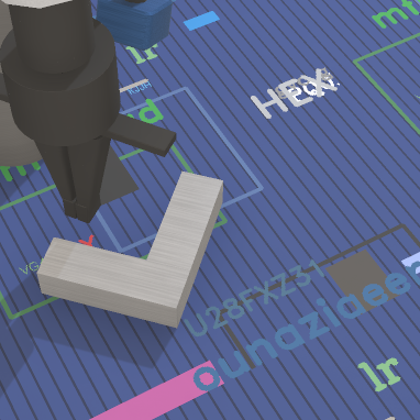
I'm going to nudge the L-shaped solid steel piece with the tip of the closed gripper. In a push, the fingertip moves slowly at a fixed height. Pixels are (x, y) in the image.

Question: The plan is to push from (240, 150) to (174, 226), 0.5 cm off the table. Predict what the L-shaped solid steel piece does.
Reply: It slides along with almost no turn.
